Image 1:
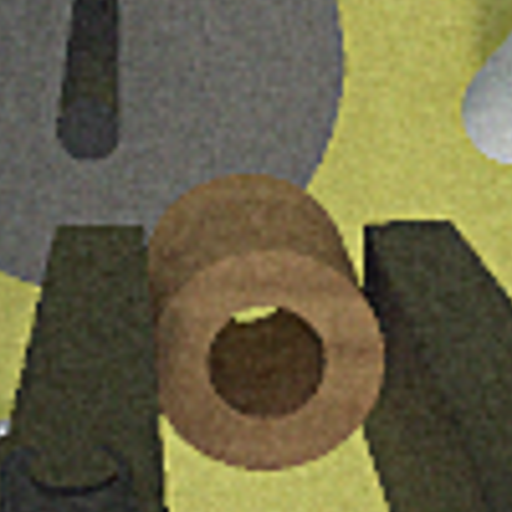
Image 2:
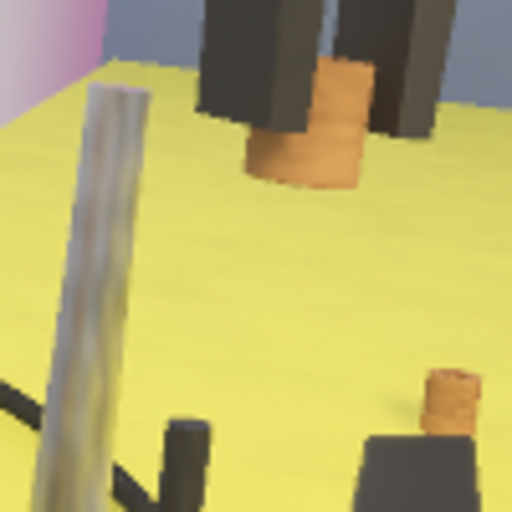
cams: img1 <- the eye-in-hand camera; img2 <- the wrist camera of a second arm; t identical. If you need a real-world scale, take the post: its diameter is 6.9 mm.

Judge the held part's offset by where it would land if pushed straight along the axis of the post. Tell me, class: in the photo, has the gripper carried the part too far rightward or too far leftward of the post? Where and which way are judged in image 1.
It has carried it too far rightward.

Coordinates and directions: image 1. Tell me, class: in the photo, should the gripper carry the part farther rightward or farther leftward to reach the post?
It should carry it farther leftward.

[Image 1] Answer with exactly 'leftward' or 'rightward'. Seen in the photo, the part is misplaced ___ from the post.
rightward

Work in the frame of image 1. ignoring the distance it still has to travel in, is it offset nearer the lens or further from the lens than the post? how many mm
further from the lens, 2.2 mm

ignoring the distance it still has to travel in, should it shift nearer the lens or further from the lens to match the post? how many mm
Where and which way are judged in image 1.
nearer the lens, 2.2 mm

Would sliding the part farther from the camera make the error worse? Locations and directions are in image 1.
Yes
